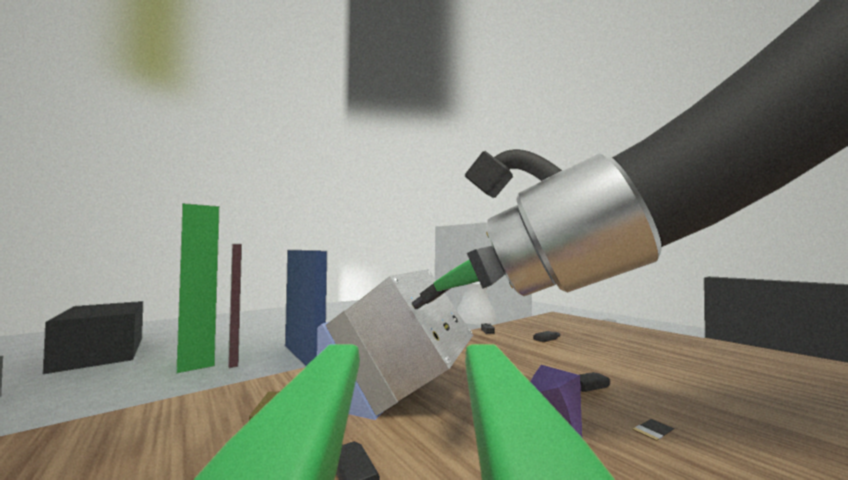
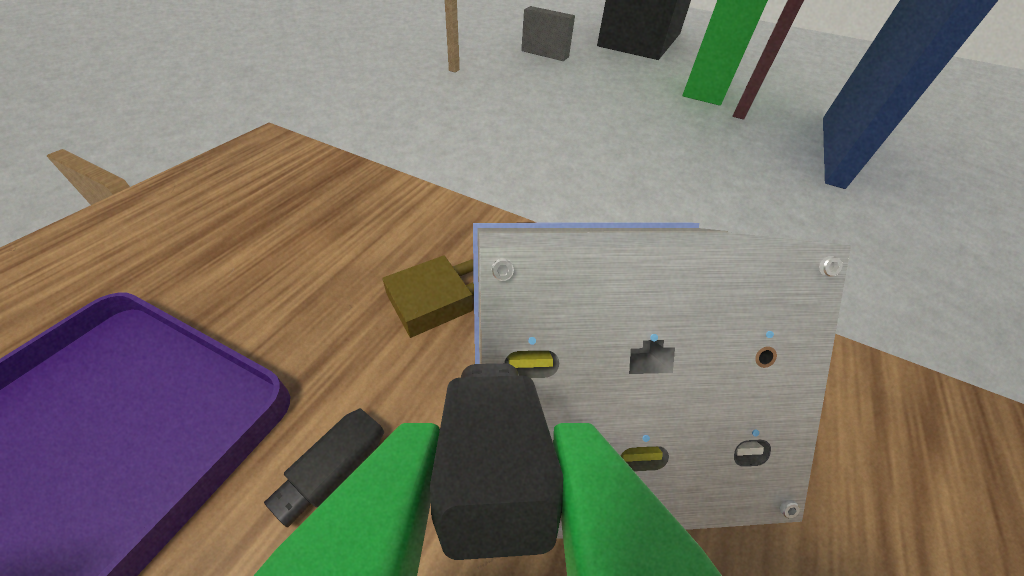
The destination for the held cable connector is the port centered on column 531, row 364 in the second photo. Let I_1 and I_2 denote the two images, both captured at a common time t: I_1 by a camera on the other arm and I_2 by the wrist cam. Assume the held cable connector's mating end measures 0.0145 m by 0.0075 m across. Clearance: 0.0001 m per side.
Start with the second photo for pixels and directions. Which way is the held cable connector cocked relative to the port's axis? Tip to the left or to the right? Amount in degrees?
0.3° right
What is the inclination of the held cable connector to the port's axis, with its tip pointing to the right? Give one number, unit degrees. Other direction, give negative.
0.3
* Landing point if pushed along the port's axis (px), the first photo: (411, 308)
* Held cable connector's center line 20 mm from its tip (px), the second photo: (492, 419)
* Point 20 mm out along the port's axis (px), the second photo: (544, 400)
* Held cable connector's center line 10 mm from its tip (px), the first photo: (425, 298)
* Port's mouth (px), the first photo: (415, 304)
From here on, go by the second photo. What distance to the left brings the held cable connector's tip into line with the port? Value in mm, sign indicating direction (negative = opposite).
-11.2
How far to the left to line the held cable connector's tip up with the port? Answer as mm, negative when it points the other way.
-11.2
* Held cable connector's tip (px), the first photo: (416, 304)
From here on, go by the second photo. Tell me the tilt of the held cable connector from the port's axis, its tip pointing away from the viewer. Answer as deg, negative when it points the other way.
0.2
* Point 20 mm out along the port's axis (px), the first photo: (434, 291)
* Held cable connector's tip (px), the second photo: (490, 377)
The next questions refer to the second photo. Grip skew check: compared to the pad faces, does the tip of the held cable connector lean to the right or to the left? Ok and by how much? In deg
4.7° left
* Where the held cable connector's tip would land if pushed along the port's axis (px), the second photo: (489, 369)
